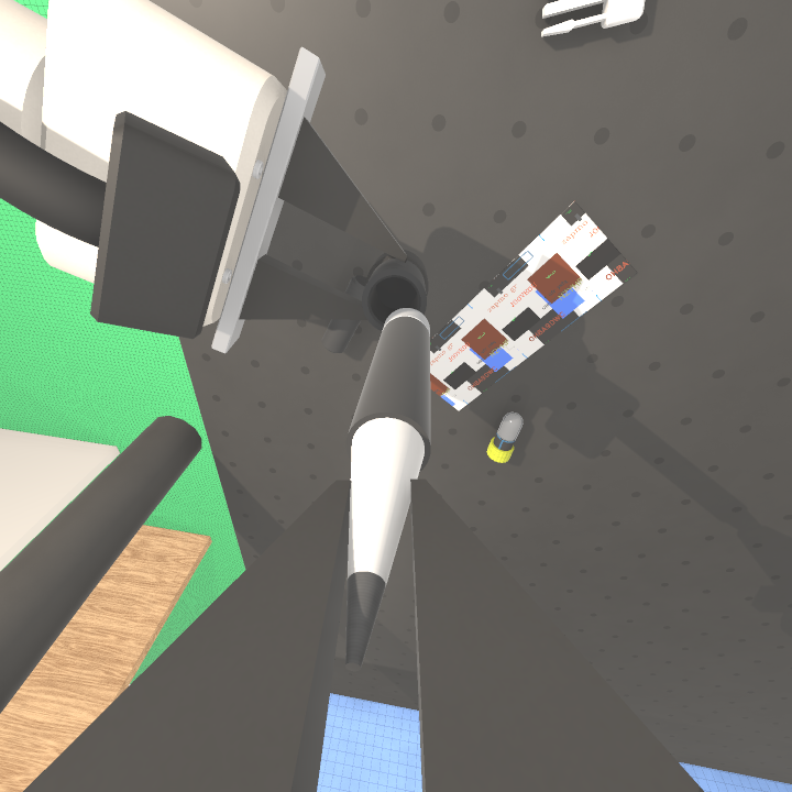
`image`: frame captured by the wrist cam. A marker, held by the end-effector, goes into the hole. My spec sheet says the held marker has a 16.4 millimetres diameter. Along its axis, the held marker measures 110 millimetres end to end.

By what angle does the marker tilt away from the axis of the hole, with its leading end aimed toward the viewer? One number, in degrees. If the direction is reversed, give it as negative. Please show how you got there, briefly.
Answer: If it were straight, the marker would be seen about 17° from end-on
It's seen about 19° from end-on
Its back end leans 19 - 17 = 2° away from the viewer, so its leading end points toward the viewer
Final answer: 2
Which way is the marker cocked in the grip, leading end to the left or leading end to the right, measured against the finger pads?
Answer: right
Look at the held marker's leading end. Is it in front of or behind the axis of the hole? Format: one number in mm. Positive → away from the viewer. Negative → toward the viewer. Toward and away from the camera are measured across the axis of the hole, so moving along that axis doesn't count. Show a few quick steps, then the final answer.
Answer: Leading end at (406,329), hole at (394,302)
Gap along the axis ≈ 0.4 mm
Pushed straight in, it lands at (406,329)
Its miss has a component of 25.4 px away from the viewer
Scale that way ≈ 2.81 px/mm
Offset = 25.4 / 2.81 = 9.0 mm
Final answer: 9.0
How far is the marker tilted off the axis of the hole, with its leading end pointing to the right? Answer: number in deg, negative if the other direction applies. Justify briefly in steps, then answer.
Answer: Leading end at (406,329)
50 mm back along its center line: (396,396)
If it were straight, that would be at (403,392)
The difference has a component of 7.1 px to the left
At about 4.16 px/mm, that's 7.1 / 4.16 = 1.7 mm
Its back end leans asin(1.7 / 50) = 2° that way, so its leading end points to the right
Final answer: 2
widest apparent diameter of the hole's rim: 49 px
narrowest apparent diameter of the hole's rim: 48 px
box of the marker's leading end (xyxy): [386, 310, 427, 348]
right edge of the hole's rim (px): (418,305)
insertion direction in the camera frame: [0.06, -0.46, 0.89]
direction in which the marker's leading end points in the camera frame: [0.09, -0.48, 0.87]
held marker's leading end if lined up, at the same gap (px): (394,302)
